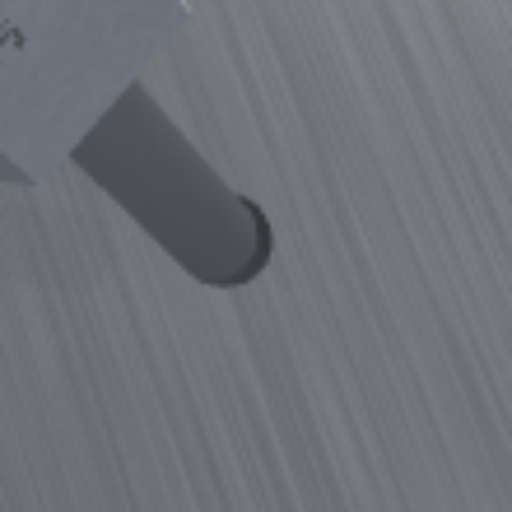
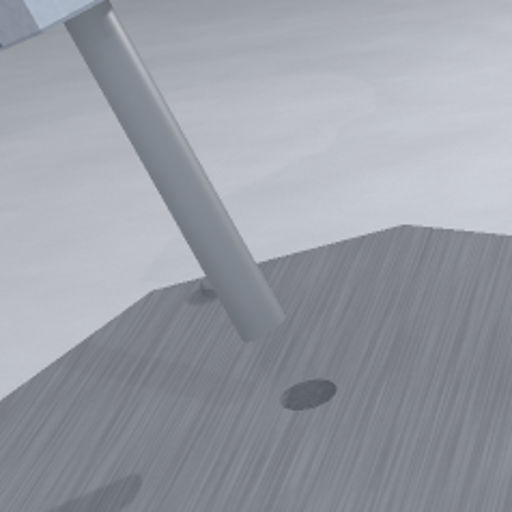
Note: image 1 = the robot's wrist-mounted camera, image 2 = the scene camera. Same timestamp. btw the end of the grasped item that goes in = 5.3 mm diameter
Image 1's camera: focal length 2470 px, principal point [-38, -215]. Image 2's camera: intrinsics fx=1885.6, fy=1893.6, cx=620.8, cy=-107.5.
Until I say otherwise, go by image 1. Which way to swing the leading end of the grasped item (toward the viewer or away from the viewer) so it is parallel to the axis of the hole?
toward
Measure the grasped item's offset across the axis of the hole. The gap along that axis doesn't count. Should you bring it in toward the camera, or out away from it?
Out away from it
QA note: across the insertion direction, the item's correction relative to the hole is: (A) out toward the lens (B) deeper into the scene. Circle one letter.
B
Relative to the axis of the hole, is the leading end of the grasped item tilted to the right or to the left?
right
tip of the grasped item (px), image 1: [214, 238]
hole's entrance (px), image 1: [222, 238]
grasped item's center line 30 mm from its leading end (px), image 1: [59, 71]
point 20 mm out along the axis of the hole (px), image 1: [254, 127]
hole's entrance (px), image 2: [308, 394]
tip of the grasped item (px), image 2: [264, 328]
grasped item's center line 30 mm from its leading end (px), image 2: [132, 93]
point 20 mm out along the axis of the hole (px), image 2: [275, 234]
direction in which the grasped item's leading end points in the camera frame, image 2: [0.45, 0.88, 0.13]
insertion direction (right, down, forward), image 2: [0.14, 0.96, 0.26]
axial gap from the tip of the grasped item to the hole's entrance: 10.1 mm
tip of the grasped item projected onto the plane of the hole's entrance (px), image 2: [280, 409]
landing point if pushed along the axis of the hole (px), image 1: [200, 288]
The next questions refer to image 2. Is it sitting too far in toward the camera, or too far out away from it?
Too far in toward the camera
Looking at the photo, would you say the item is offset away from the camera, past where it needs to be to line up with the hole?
No
